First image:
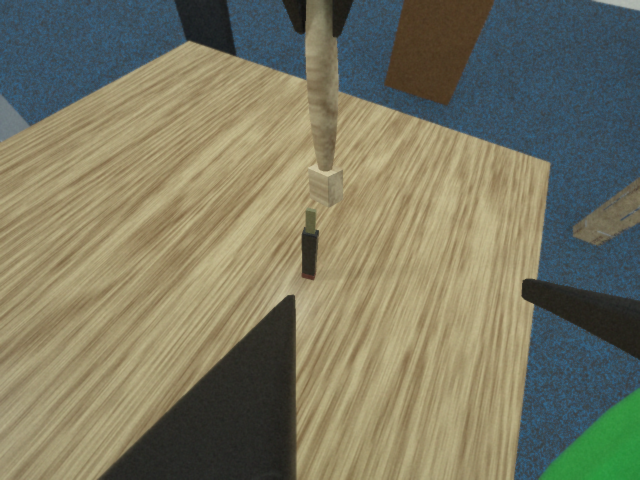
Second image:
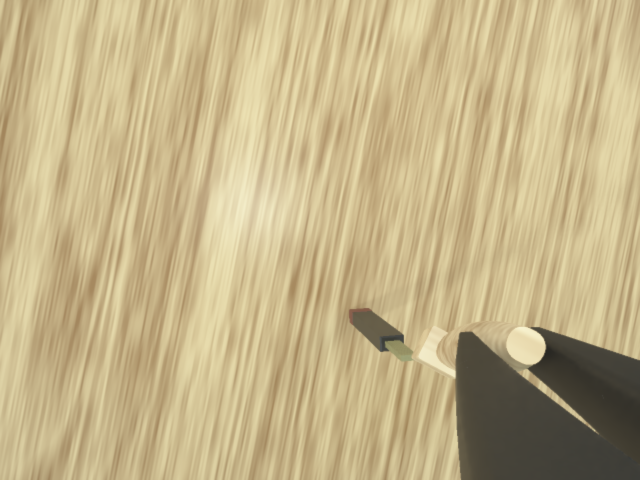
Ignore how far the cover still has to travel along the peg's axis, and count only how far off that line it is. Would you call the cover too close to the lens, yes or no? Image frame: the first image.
No

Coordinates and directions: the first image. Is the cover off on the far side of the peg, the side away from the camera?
Yes

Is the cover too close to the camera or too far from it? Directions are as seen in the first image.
Too far

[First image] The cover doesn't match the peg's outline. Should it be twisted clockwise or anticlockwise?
anticlockwise

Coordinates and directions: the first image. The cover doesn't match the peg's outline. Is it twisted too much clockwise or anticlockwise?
clockwise

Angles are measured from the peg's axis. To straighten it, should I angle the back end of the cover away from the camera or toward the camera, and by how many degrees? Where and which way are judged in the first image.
Toward the camera, 17 degrees

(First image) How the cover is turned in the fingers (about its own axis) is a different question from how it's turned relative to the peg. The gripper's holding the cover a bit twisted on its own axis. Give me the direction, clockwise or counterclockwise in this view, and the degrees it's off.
Clockwise, 32°

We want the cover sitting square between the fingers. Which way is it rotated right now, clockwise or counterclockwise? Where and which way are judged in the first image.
Right now it's rotated clockwise, by 32°.

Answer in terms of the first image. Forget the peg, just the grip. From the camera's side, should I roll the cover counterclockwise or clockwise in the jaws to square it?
counterclockwise

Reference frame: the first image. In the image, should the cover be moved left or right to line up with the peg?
Left

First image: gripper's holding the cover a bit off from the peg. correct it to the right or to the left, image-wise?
to the left

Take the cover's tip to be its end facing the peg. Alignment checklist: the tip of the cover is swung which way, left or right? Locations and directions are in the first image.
right
